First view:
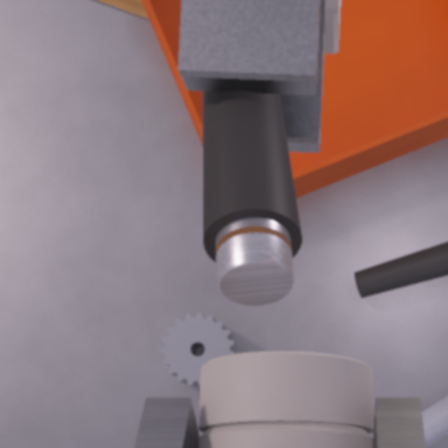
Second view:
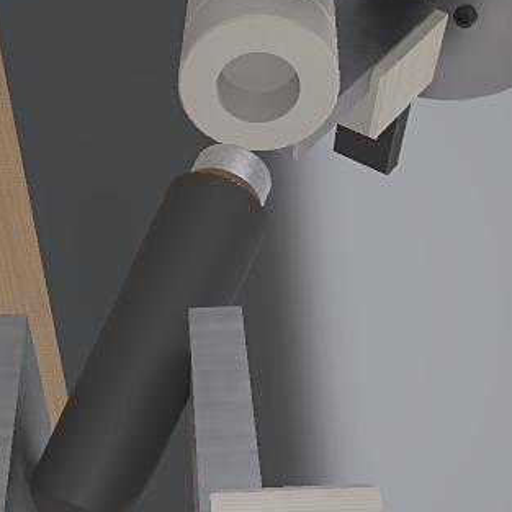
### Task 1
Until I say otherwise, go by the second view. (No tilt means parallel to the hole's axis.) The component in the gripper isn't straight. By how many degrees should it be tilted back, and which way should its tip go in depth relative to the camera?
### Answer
7°, tip away from the camera
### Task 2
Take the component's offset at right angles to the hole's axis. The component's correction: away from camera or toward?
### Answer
Toward the camera.
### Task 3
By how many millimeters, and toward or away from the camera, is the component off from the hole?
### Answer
5.2 mm away from the camera.
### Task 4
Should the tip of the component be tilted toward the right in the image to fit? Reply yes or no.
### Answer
no
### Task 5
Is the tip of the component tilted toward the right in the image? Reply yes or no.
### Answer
yes
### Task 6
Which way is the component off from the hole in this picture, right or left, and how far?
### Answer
Left, 3.2 mm
